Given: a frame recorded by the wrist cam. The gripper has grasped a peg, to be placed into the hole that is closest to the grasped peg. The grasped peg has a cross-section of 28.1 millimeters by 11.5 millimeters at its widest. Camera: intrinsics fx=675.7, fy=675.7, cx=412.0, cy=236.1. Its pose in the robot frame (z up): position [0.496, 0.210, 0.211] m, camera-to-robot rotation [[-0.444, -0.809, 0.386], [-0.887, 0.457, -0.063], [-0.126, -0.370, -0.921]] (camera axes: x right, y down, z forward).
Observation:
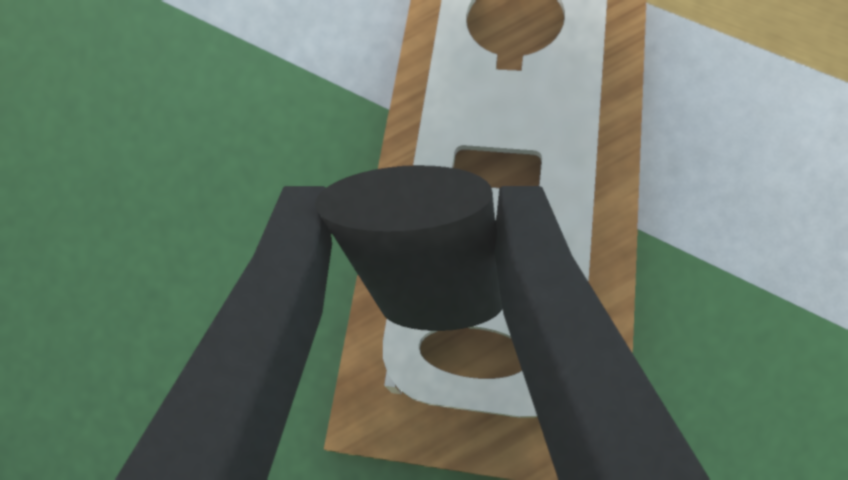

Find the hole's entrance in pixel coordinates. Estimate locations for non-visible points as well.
(473, 351)
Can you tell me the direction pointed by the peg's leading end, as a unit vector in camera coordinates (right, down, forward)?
[0.15, 0.41, 0.90]
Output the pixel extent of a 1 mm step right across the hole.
3.6
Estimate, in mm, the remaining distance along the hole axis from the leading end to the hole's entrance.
Can't tell exactly when looking along the axis: roughly 36 to 56 mm. A look from the side would settle it.
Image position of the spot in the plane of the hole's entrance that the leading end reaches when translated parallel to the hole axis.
(453, 344)
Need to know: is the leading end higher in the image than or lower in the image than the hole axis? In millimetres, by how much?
2.2 mm higher
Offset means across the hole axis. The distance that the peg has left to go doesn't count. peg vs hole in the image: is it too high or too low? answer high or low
high
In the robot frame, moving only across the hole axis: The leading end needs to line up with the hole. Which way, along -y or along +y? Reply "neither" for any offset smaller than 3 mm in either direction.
-y
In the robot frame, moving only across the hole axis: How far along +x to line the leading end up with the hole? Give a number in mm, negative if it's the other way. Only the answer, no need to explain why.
-4.4
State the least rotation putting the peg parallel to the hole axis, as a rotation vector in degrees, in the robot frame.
[0, -3, 0]
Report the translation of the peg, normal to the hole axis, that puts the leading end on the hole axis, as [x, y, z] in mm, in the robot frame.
[-4.4, -4.0, 0.0]
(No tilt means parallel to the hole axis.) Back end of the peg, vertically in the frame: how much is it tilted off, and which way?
2°, up
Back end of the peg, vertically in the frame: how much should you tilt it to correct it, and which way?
2°, down
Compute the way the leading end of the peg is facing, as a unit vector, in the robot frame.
[-0.05, -0.01, -1.00]
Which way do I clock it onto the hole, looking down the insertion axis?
Clockwise
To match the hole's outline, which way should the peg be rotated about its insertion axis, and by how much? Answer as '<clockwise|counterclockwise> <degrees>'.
clockwise 9
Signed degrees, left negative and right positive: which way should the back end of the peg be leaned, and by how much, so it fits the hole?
+2°
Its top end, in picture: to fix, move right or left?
right
